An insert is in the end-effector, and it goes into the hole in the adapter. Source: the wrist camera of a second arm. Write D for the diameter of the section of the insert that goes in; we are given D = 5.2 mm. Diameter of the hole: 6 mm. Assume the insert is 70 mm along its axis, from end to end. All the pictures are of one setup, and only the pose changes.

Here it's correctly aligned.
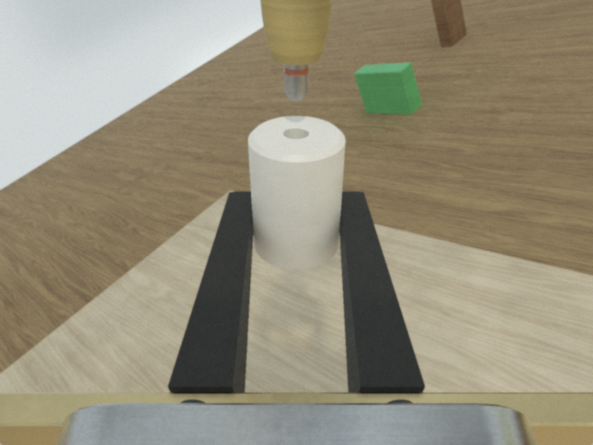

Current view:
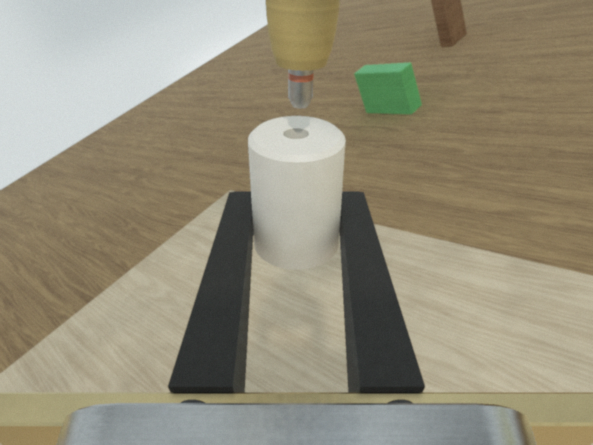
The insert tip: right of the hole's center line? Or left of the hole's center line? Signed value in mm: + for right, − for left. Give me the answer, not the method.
0.9
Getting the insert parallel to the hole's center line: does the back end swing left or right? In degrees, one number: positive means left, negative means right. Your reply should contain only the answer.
0.8
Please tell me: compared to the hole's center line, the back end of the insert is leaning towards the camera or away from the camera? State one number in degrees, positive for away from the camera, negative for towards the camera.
2.4
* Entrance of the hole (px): [296, 133]
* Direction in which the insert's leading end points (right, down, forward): [-0.02, 0.84, 0.55]

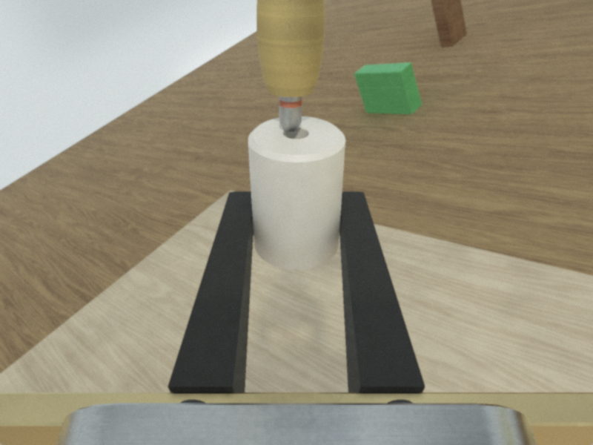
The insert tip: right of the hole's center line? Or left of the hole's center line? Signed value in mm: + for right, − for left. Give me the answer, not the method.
-1.3
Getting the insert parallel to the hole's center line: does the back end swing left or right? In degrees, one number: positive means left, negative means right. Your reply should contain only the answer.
0.4
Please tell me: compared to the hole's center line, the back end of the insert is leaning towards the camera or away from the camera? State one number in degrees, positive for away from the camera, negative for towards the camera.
5.3
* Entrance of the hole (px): [296, 133]
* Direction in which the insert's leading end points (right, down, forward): [-0.01, 0.86, 0.51]

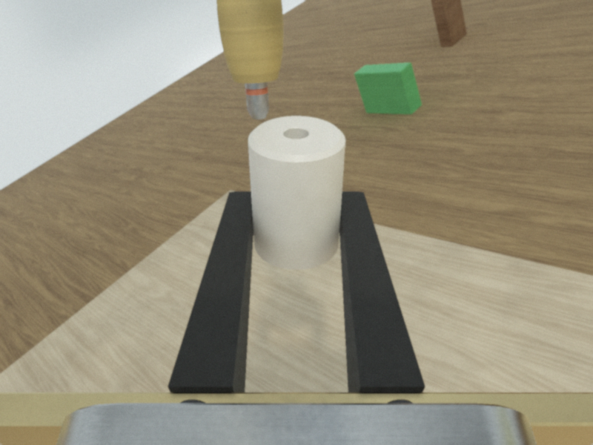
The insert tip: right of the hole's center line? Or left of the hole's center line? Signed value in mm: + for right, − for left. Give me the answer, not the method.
-8.7
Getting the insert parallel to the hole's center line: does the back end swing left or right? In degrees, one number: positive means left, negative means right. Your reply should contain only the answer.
-2.7
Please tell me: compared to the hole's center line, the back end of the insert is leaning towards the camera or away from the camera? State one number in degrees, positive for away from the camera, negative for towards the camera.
9.8
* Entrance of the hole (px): [296, 133]
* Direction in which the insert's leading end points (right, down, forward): [0.05, 0.90, 0.44]

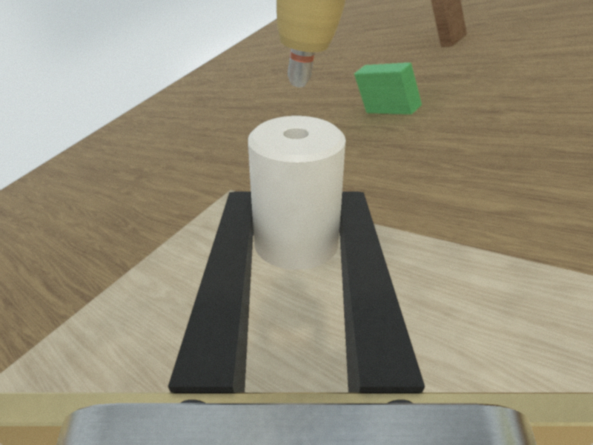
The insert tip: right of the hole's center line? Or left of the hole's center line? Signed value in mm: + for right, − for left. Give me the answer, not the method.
0.4
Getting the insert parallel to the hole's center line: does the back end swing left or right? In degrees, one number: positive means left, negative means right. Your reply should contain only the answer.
7.8
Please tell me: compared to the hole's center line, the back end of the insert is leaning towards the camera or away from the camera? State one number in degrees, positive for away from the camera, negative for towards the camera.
-1.2
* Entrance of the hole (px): [296, 133]
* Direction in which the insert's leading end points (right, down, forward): [-0.14, 0.79, 0.60]

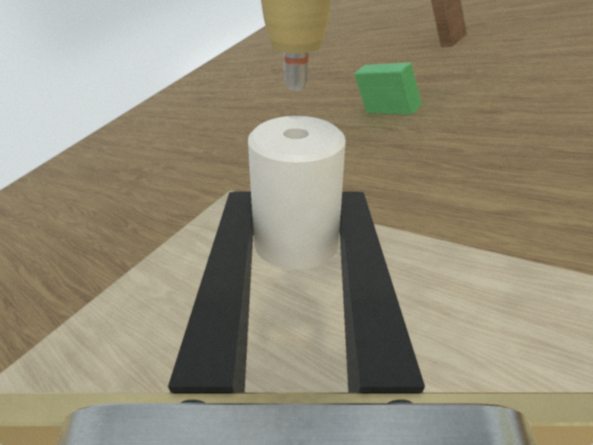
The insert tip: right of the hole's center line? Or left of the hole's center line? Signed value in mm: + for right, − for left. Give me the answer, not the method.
0.0
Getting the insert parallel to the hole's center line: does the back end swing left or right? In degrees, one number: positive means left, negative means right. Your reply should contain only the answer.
-0.2
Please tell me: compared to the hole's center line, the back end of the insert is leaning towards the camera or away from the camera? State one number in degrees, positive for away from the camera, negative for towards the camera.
0.0
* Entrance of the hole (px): [296, 133]
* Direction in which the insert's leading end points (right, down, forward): [0.00, 0.81, 0.58]

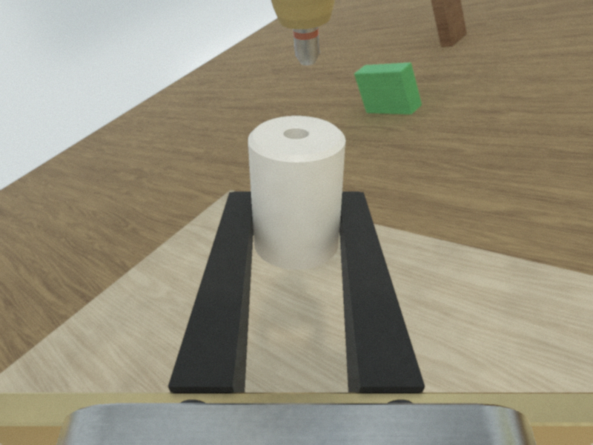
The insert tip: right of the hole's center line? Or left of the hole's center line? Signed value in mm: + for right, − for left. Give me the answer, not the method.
2.5
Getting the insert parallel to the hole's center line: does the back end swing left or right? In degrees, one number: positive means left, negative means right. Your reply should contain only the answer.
-5.1
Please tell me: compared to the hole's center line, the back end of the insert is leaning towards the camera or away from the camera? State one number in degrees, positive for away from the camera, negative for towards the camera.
-6.8
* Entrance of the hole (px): [296, 133]
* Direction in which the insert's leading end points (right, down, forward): [0.09, 0.73, 0.67]

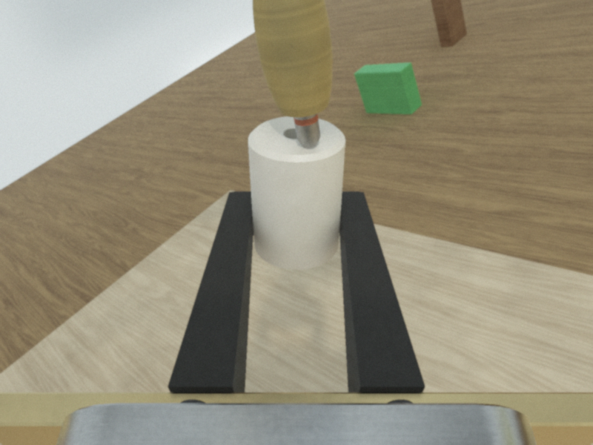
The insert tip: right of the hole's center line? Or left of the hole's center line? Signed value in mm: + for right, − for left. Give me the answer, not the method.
3.2
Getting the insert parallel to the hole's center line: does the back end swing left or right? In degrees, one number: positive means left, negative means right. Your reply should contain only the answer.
-9.1
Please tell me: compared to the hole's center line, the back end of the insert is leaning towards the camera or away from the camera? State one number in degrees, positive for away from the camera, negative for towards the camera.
-0.7
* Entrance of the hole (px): [296, 133]
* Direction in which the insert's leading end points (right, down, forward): [0.16, 0.80, 0.58]
